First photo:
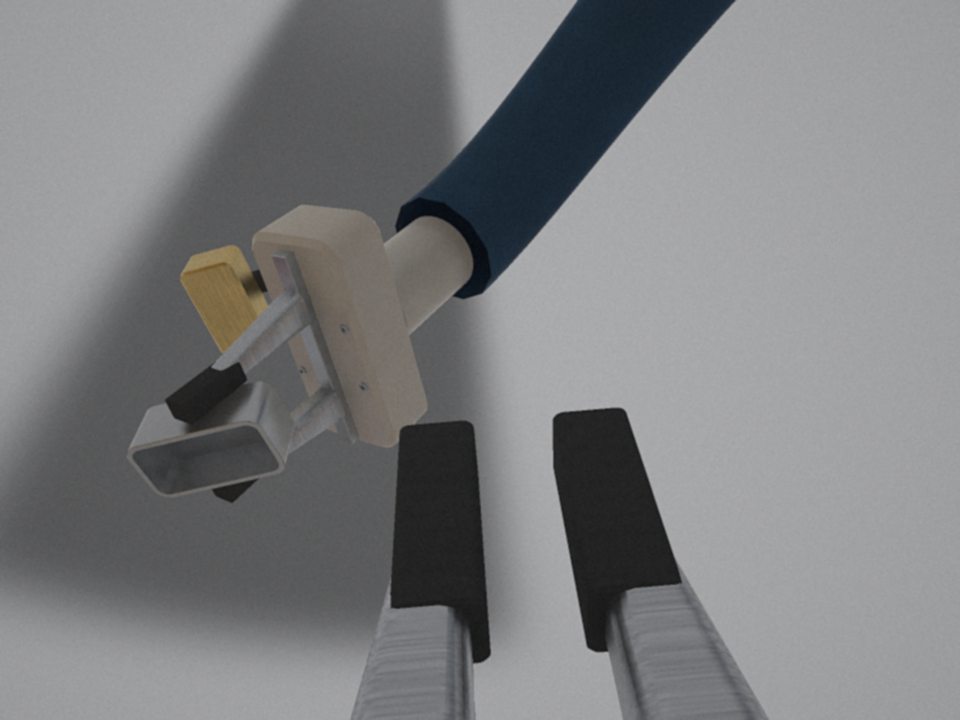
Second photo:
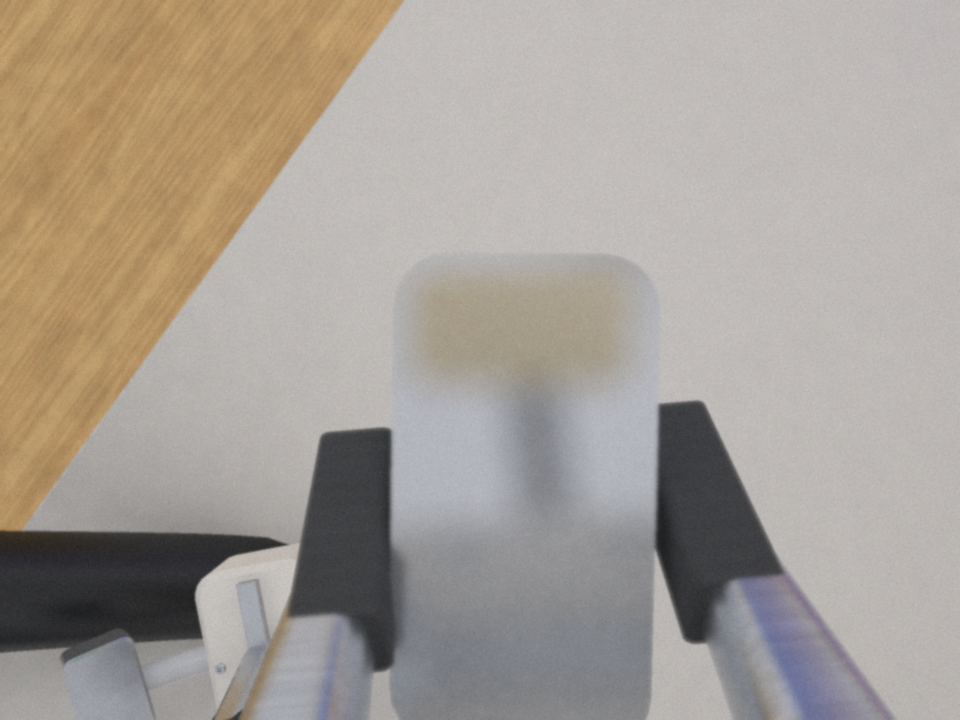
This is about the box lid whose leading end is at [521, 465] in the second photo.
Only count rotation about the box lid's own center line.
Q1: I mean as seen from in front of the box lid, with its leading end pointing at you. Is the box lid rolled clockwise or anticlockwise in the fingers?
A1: anticlockwise

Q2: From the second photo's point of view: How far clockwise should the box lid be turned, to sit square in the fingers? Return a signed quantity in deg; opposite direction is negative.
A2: -6

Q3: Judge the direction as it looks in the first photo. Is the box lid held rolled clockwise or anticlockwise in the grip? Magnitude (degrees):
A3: 6° anticlockwise
